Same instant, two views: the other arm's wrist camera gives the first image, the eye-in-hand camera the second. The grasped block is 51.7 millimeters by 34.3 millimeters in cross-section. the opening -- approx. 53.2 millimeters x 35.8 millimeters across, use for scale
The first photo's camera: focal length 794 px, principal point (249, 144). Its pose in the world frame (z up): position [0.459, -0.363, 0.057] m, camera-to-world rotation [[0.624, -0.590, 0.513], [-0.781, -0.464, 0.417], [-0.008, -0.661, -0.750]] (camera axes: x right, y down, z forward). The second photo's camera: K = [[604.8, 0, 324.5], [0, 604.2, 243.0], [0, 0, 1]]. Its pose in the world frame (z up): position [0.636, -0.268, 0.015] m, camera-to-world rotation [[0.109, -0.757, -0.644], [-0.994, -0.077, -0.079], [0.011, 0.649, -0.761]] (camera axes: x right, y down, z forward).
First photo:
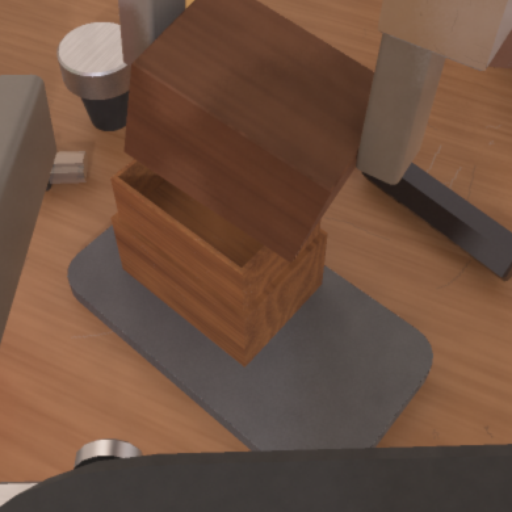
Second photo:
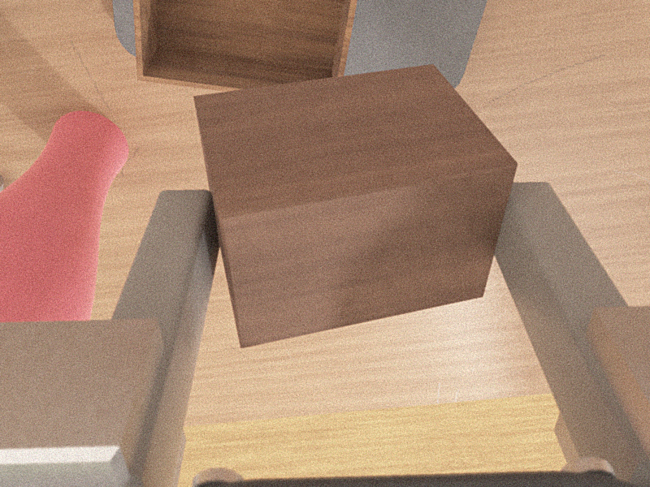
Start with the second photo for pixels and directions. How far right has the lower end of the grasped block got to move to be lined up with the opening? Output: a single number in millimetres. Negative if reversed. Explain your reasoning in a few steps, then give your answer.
Leading end at (318, 146), opening at (243, 25)
Gap along the axis ≈ 37.8 mm
Pushed straight in, it lands at (317, 74)
Its miss has a component of 79.1 px right
Scale that way ≈ 3.75 px/mm
Offset = 79.1 / 3.75 = 21.1 mm
Final answer: -21.1
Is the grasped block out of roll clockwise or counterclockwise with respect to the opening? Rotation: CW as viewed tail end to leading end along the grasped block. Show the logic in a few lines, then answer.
Across its leading end, its midline runs from (207, 164) to (422, 130)
Matched to the opening, that would run from (206, 148) to (419, 145)
So it's rolled about 9° counterclockwise
Final answer: counterclockwise
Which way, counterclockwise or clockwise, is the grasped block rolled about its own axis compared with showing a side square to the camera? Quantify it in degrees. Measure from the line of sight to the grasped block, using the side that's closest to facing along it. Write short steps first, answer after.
Across its leading end, its midline runs from (207, 164) to (422, 130)
Square to the camera, that would run from (218, 193) to (420, 99)
So it's rolled about 20° clockwise
Final answer: 20° clockwise
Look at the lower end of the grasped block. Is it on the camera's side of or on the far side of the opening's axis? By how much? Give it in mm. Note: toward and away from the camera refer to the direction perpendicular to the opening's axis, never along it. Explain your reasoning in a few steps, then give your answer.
The second photo: leading end at (318, 146), opening at (243, 25)
The first photo: leading end at (241, 161), opening at (215, 185)
Let g be the gap along the axis, d the offset away from the second photo's camera, and s the offset to the right in the second photo
s ≈ 21.1 mm
In the second photo it looks 20.4 mm out along the axis: 0.37 g + 0.92 d - 0.16 s = 20.4
In the first photo it looks 5.9 mm out along the axis: 0.62 g - 0.55 d - 0.56 s = 5.9
Solving: g = 38.0 mm, d = 10.6 mm
Final answer: 10.6 mm to the far side
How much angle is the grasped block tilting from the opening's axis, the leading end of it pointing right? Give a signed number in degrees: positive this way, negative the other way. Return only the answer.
-15
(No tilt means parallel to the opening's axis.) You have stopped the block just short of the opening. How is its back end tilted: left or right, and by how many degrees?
Right, 15°
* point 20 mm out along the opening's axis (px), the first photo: (213, 144)
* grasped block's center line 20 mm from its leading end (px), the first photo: (255, 121)
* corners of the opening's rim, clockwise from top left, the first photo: (117, 176), (193, 115), (316, 194), (241, 267)
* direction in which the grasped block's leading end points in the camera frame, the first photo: [-0.18, 0.51, 0.84]
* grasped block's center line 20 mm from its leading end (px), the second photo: (342, 200)
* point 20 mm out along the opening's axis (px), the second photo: (235, 57)
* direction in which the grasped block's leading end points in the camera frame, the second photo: [-0.26, -0.66, 0.71]
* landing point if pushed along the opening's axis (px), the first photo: (243, 242)
